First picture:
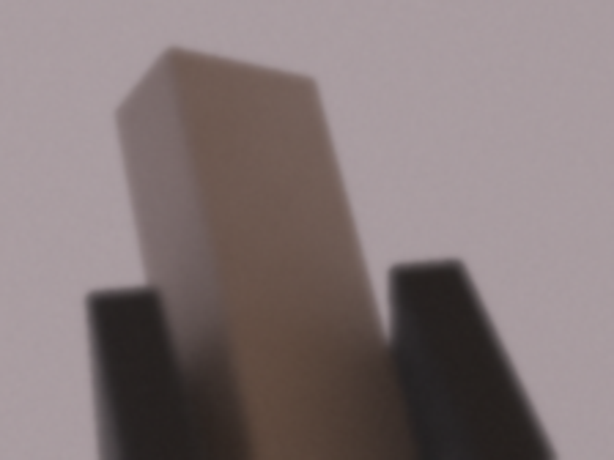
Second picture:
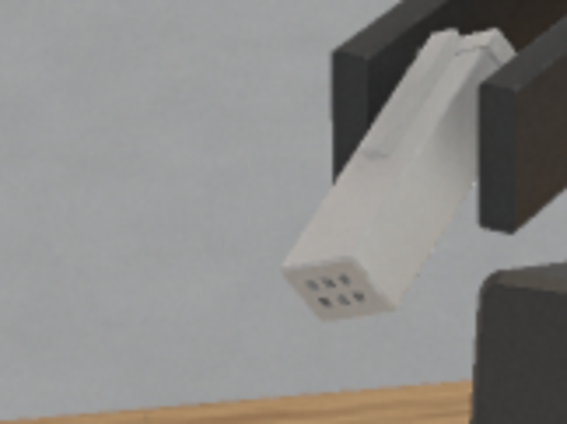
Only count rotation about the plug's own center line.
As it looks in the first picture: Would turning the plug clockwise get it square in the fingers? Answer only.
no

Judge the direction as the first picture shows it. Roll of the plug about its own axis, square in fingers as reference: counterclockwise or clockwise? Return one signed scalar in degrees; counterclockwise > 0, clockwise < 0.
-28

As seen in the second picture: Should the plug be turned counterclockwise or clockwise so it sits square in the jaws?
clockwise

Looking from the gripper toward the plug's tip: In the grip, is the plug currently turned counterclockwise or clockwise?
clockwise
